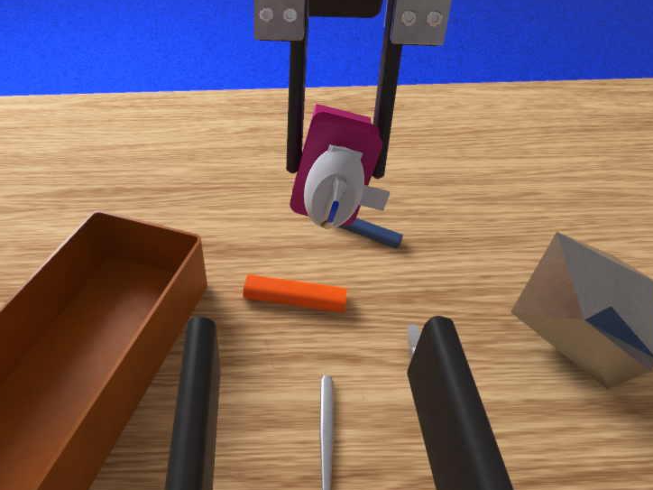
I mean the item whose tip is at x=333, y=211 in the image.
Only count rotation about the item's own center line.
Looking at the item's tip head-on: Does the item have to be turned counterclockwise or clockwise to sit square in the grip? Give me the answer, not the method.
Counterclockwise

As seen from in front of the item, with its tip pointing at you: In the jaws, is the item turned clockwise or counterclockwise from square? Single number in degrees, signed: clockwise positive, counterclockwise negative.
12

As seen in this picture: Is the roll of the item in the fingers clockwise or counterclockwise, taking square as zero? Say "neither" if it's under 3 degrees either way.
Clockwise

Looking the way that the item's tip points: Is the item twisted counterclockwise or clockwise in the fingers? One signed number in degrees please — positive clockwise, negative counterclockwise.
-12
